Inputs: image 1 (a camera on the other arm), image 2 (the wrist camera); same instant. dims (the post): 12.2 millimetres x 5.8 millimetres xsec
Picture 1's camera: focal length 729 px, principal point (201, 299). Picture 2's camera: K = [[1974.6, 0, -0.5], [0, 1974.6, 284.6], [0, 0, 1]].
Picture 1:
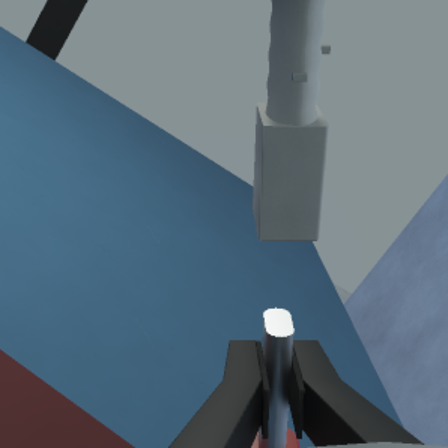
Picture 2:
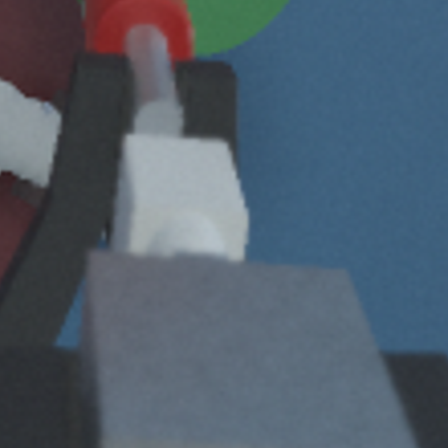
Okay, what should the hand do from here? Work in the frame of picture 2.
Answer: It's lined up and straight, so slide it straight on.
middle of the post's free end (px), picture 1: (278, 322)
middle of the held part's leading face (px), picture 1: (284, 223)
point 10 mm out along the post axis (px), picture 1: (280, 280)
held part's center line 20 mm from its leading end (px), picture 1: (290, 124)
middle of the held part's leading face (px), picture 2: (167, 213)
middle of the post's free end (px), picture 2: (155, 148)
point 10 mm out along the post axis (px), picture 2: (160, 176)
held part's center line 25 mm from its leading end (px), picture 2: (183, 302)
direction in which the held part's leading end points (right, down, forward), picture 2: [0.01, -0.39, 0.92]
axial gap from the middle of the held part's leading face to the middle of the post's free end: 0.0225 m
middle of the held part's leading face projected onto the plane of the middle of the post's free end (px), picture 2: (155, 146)
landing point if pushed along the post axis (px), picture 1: (278, 321)
